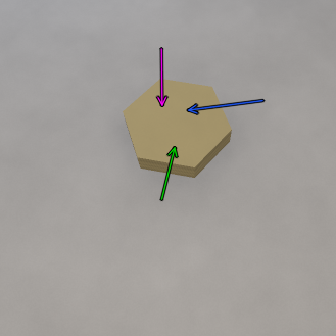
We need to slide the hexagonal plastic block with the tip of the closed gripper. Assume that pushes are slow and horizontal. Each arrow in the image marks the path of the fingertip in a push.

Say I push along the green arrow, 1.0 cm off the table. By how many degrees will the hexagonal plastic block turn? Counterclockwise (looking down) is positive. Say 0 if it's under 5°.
0
